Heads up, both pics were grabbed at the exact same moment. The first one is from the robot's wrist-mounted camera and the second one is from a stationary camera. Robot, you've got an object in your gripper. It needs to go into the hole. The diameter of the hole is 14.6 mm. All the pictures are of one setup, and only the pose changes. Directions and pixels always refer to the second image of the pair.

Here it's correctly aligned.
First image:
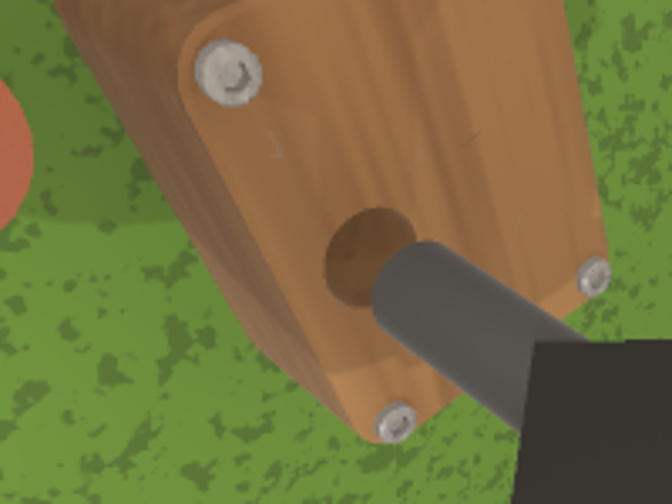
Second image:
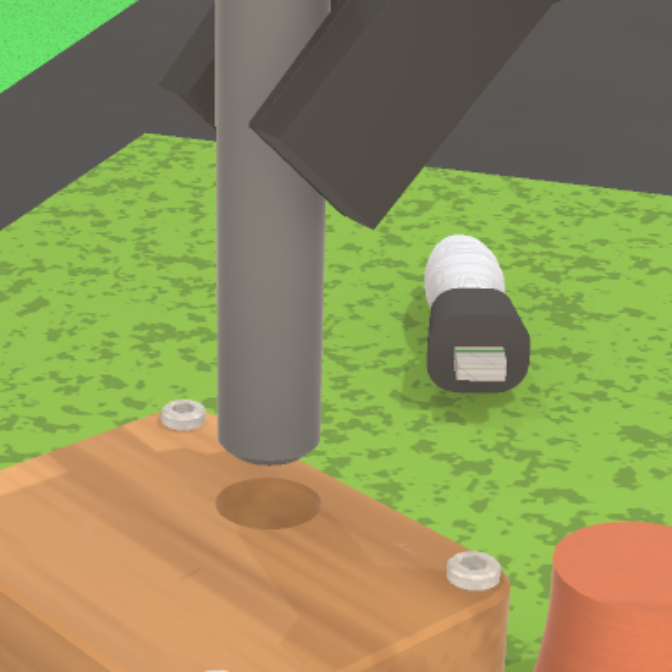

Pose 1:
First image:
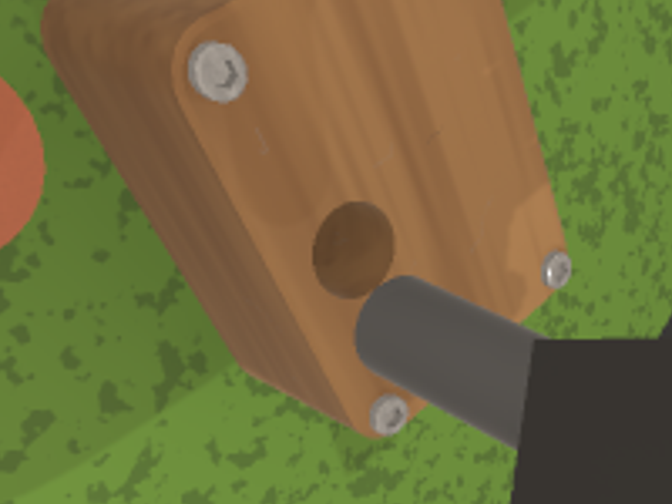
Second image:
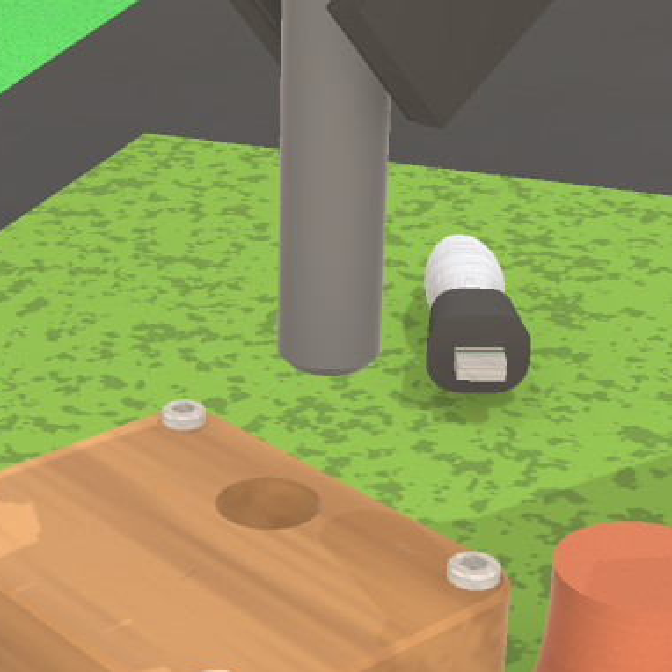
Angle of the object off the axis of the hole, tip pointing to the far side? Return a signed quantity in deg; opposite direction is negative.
-2

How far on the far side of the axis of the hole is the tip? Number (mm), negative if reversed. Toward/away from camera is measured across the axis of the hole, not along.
6
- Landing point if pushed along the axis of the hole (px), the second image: x=325, y=483

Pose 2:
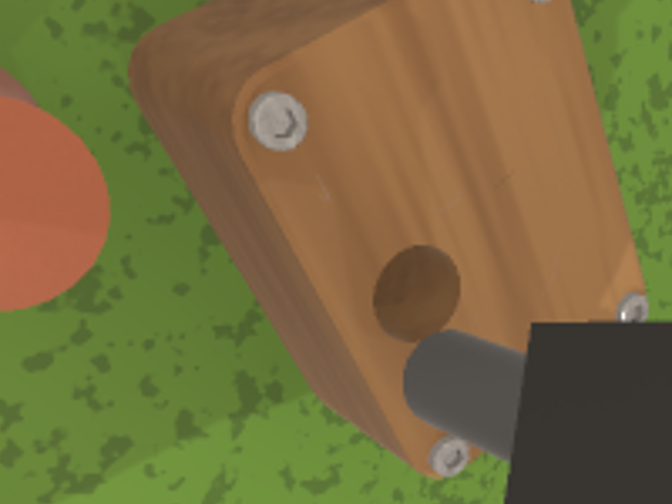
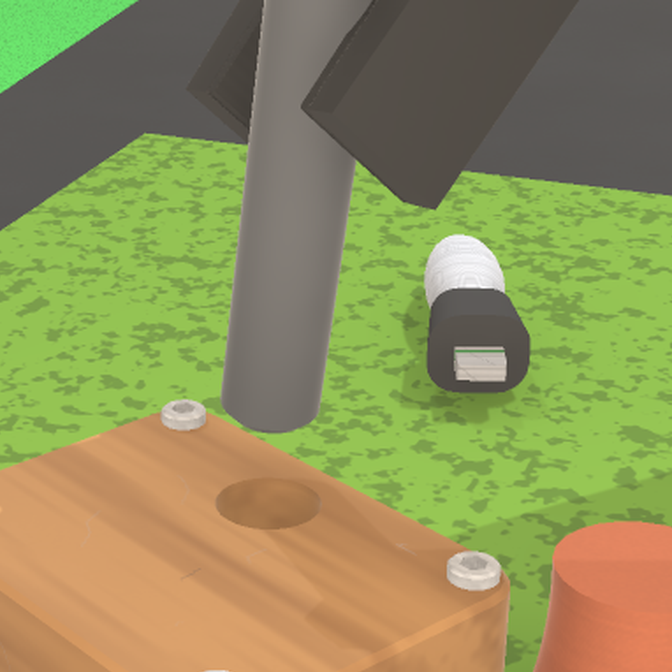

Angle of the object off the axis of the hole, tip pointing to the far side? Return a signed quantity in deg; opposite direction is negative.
8

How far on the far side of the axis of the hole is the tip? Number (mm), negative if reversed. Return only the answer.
9
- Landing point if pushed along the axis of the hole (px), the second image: x=268, y=472

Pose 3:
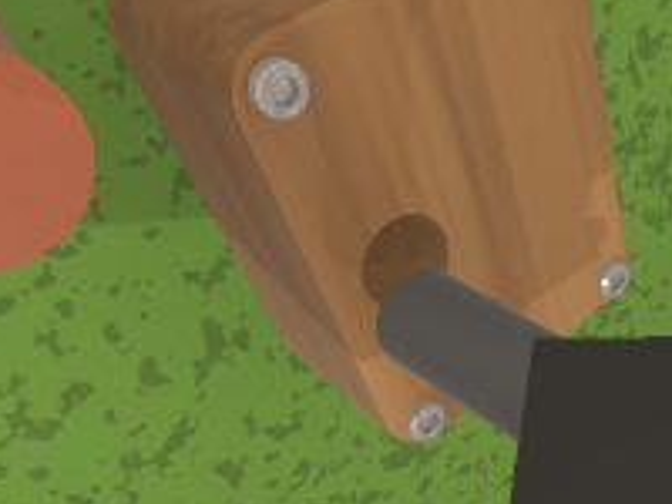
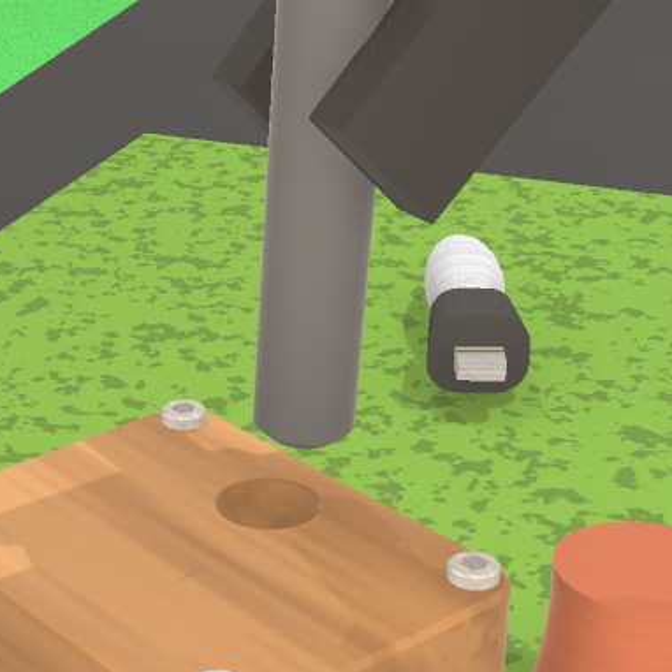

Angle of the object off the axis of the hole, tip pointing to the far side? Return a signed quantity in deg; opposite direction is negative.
4

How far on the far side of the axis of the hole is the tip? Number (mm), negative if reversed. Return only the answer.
4
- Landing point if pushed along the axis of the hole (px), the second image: x=301, y=490

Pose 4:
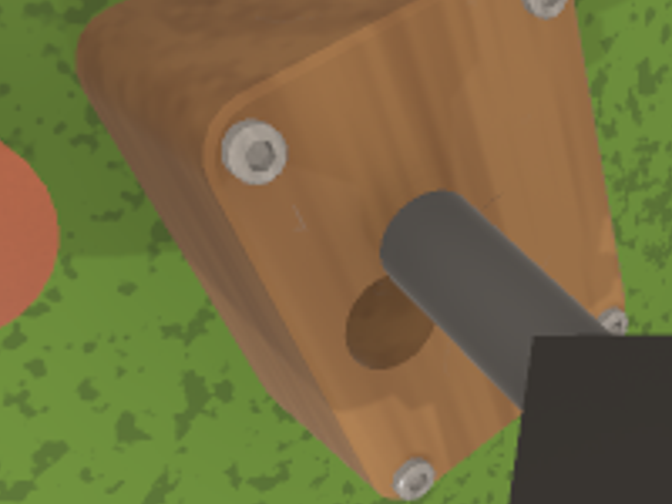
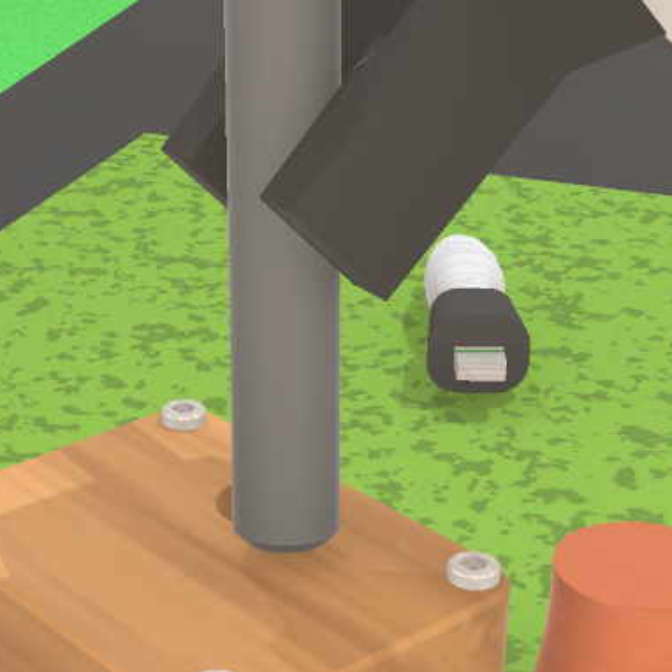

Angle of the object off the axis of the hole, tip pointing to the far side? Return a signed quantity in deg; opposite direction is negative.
-9

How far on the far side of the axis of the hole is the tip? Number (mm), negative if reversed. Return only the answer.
-14
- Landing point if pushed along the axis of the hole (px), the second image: x=286, y=554
